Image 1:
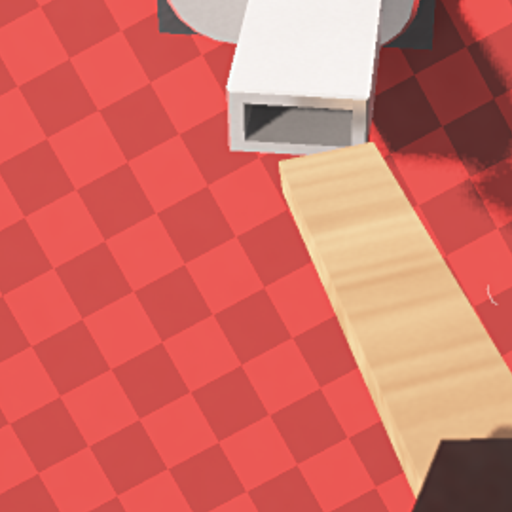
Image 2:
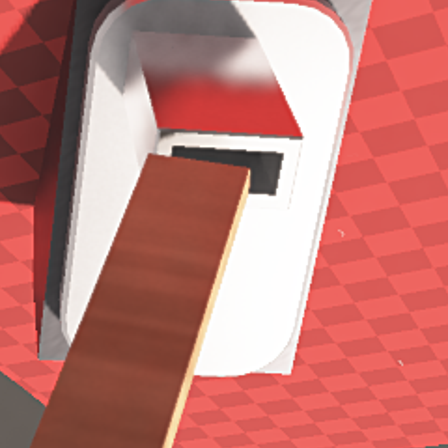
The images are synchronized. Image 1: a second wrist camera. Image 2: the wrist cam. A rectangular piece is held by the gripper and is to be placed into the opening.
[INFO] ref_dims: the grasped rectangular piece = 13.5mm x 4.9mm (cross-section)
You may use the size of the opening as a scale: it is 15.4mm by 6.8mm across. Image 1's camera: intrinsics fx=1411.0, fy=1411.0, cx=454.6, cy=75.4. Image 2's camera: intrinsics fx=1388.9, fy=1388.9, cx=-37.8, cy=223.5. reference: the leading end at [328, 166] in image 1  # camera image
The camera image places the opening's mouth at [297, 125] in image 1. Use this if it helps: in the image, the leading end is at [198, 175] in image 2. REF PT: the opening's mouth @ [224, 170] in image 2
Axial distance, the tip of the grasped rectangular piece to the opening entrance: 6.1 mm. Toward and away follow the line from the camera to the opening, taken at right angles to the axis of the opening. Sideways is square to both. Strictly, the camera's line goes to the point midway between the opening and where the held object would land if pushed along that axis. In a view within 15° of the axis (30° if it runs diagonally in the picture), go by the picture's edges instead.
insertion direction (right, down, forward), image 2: [0.01, -0.49, 0.87]
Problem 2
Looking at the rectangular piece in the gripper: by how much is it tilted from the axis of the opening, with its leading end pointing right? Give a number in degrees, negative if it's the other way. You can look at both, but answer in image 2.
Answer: +22
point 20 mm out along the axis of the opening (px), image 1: [281, 219]
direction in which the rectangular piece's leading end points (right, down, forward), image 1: [-0.30, -0.38, 0.87]
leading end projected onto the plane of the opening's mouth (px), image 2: [191, 154]
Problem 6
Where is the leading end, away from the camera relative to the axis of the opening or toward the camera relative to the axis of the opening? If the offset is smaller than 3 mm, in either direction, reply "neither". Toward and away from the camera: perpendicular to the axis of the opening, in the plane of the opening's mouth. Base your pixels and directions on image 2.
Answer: toward
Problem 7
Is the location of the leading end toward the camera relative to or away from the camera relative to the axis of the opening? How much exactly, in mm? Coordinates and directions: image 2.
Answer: toward, 4.0 mm
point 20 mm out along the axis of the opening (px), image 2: [249, 244]
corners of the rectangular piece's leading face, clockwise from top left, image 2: [148, 152], [250, 168], [247, 197], [147, 181]
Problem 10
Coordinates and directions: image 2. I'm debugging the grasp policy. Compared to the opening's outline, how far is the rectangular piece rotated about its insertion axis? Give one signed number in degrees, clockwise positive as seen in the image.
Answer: -6°
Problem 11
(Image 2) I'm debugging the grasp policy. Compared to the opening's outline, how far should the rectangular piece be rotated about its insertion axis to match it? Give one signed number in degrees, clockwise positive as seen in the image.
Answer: 6°
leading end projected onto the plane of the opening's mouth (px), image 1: [332, 139]
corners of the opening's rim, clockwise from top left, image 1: [243, 103], [352, 109], [351, 147], [244, 140]
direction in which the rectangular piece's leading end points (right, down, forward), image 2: [0.33, -0.63, 0.70]
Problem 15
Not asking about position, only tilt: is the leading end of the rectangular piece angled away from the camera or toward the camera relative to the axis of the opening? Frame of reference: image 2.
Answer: toward
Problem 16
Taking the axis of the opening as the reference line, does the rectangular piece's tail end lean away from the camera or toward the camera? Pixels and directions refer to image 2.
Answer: away
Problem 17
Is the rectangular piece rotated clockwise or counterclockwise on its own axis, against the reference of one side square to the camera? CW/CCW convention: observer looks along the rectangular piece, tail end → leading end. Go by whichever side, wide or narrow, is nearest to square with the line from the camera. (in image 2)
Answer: counterclockwise
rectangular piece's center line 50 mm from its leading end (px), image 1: [431, 368]
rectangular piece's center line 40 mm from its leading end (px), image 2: [122, 389]
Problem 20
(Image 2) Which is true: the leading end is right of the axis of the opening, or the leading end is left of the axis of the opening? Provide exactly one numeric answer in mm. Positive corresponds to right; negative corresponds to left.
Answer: -3.6
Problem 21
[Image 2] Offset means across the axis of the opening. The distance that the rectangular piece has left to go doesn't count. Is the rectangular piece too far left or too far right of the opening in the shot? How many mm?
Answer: Left, 3.6 mm
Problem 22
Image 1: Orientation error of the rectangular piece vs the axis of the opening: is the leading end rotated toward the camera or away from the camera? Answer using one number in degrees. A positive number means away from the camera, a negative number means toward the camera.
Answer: +16
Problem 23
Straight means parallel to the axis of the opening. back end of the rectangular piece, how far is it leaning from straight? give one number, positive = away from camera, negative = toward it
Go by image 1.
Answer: -16°
